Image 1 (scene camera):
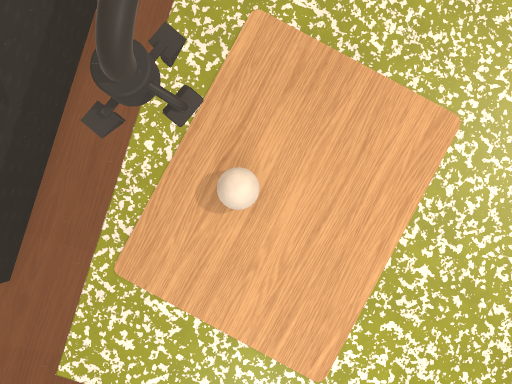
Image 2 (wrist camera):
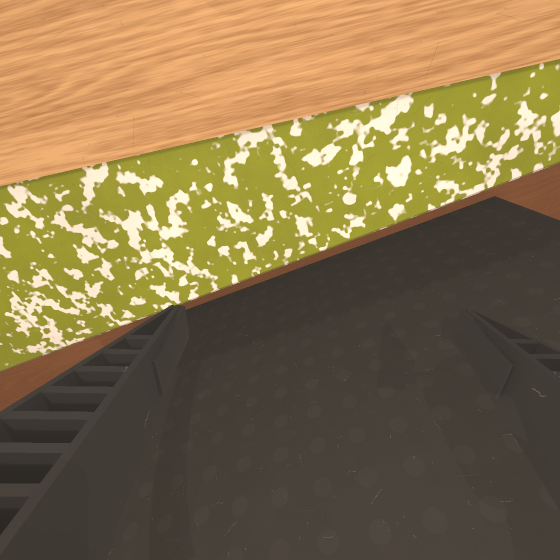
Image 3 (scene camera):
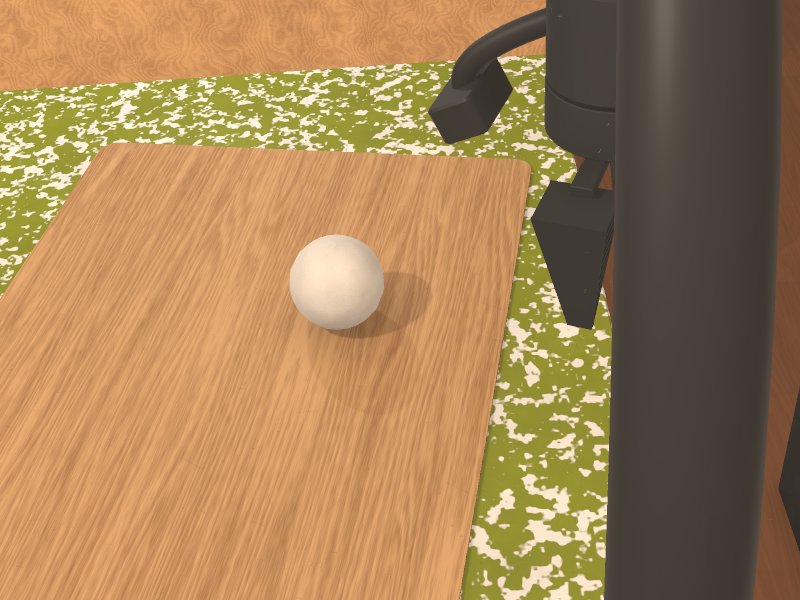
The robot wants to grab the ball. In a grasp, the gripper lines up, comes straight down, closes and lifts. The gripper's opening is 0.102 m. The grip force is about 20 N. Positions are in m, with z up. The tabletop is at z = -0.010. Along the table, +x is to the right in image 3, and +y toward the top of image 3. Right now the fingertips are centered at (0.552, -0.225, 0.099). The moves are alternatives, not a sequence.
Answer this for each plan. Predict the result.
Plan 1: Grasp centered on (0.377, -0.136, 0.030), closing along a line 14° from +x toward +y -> It's held firmly, and lifts cleanly.
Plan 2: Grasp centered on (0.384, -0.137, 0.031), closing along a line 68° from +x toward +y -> It's held firmly, and lifts cleanly.
